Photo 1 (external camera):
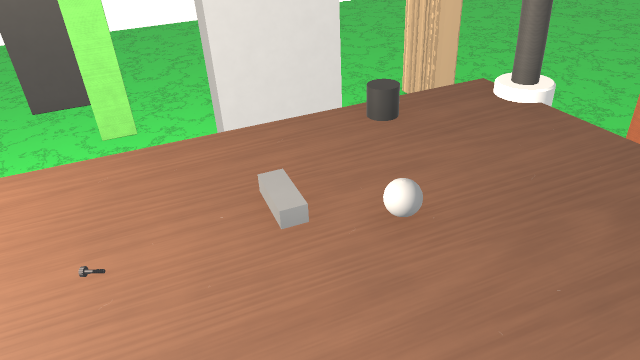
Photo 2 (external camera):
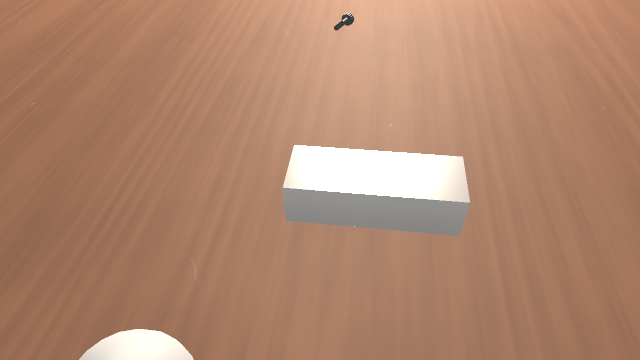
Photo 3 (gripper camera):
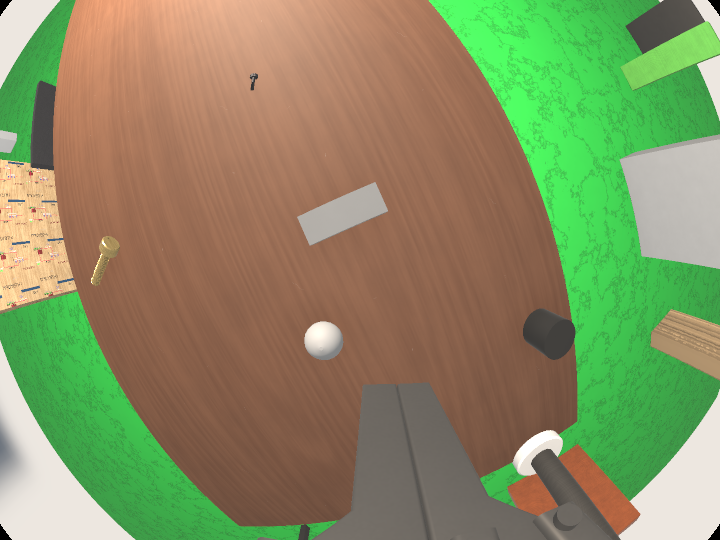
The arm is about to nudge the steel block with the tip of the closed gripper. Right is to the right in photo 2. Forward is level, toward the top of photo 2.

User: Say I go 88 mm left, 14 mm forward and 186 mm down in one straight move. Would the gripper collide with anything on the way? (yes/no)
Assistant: no
